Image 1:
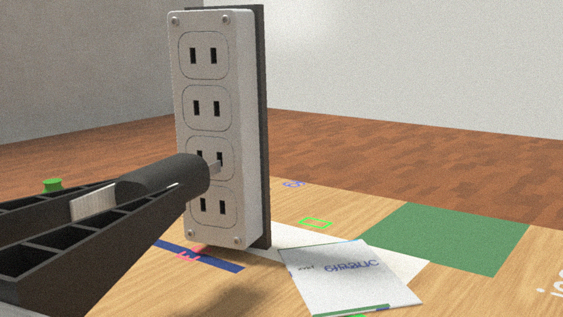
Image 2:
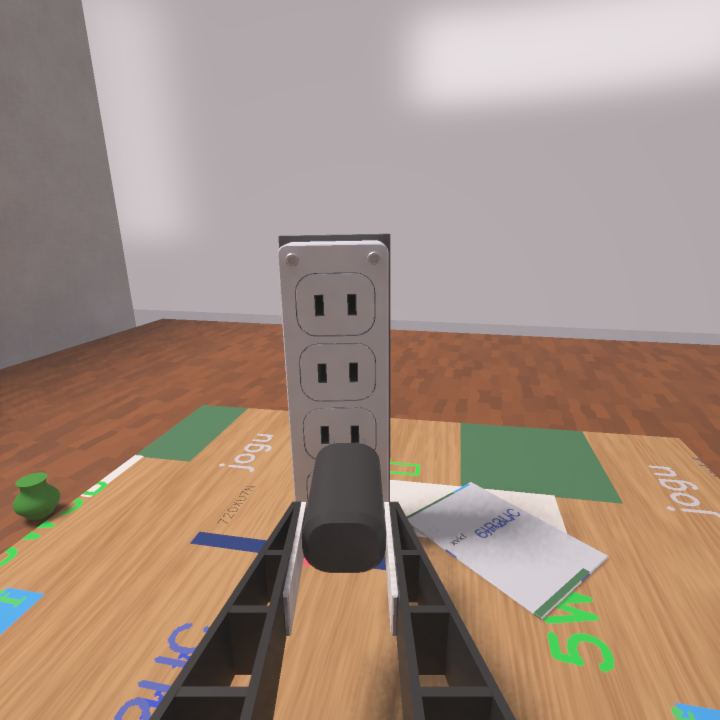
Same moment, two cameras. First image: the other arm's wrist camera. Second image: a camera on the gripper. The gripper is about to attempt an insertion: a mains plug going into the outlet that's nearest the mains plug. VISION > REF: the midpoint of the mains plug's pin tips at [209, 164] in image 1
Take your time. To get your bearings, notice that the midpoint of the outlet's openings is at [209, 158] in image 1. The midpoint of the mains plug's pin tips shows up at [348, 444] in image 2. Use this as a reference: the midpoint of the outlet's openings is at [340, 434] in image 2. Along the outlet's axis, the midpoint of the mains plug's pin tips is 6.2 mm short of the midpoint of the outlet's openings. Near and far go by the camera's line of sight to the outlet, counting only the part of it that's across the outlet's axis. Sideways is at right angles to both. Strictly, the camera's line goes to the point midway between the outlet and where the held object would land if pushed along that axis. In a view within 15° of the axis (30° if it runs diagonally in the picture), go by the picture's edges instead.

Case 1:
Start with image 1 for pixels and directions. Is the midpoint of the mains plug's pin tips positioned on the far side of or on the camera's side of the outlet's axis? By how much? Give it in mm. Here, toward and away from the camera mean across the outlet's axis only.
camera's side, 3 mm

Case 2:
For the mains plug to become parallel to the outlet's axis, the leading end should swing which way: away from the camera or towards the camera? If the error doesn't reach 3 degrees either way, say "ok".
ok

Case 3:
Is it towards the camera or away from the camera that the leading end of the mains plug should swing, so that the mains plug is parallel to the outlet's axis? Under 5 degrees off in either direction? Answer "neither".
neither

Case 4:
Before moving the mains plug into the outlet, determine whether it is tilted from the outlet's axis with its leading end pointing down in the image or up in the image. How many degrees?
0 degrees

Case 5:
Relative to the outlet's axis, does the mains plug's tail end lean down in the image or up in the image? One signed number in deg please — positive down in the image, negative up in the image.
0

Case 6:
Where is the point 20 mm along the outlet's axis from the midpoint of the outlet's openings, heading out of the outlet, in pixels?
[189, 167]

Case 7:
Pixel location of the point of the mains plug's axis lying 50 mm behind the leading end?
[150, 192]

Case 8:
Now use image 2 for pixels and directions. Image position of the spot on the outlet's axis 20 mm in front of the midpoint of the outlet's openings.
[338, 458]

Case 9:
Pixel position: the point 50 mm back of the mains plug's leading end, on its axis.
[345, 521]

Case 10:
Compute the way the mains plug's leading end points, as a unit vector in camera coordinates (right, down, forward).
[0.00, -0.30, 0.95]

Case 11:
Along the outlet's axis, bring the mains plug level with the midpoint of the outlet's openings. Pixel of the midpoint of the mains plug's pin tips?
[348, 437]

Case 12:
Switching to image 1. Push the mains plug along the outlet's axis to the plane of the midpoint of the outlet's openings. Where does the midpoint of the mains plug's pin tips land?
[215, 161]
